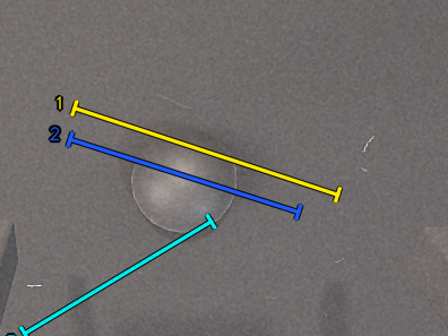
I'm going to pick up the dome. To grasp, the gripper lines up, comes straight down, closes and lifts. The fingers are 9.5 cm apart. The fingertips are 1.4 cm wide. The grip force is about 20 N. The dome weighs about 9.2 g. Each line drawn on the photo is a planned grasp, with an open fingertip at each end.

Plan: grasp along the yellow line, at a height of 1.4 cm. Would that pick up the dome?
No.
